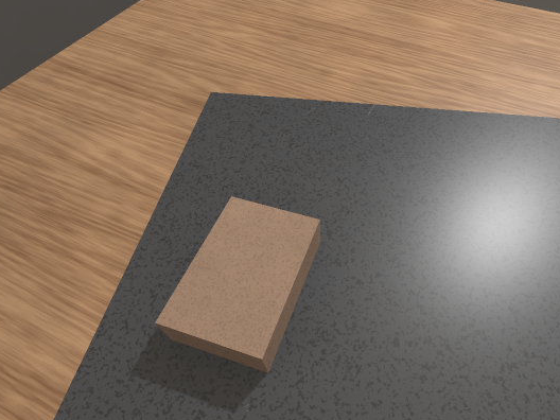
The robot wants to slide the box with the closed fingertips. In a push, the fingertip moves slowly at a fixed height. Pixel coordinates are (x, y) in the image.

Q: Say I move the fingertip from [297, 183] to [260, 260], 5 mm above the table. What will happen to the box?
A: It slides along with almost no turn.
